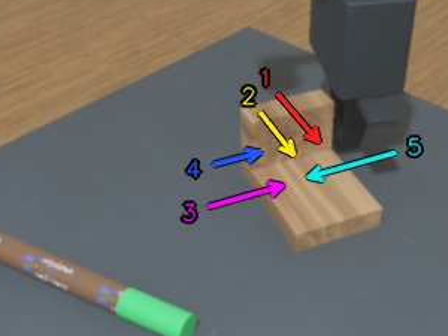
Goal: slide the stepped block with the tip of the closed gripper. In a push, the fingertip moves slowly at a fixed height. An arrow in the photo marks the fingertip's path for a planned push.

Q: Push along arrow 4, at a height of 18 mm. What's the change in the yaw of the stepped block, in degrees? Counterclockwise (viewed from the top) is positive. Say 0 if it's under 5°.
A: -17
